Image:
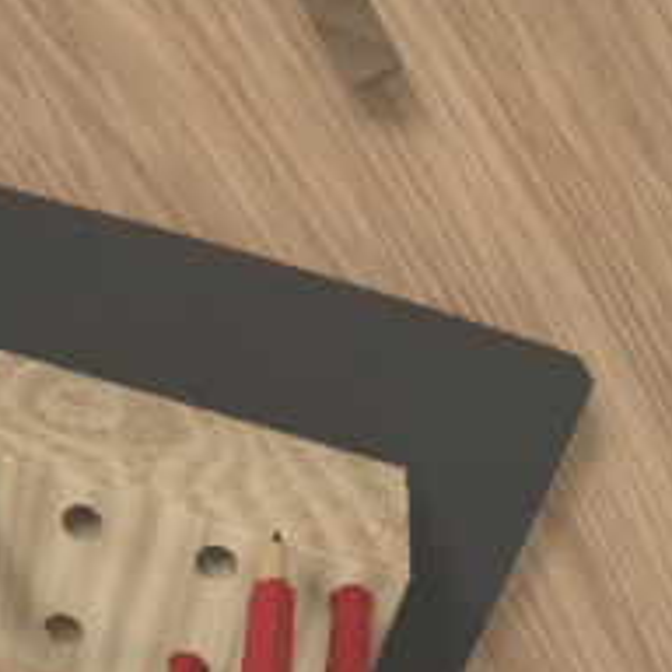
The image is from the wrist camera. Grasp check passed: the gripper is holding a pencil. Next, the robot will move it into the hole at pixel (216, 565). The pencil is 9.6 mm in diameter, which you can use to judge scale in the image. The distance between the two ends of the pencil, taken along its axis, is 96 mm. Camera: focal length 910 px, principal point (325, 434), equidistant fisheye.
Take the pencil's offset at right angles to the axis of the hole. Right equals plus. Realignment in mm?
-11.4 mm
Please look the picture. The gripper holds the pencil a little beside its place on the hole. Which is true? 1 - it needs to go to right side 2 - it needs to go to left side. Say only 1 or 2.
2
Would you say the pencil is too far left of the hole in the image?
No
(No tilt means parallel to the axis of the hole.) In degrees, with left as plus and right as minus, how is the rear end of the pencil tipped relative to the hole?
-4.2°
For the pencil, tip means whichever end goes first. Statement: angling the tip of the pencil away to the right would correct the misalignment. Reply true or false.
true
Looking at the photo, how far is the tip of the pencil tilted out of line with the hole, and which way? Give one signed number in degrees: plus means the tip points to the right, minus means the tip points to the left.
-4.2°
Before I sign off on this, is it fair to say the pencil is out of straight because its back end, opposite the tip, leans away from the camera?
Yes
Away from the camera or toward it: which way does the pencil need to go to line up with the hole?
away
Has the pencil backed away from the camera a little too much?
No
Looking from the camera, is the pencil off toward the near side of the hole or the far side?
Near side
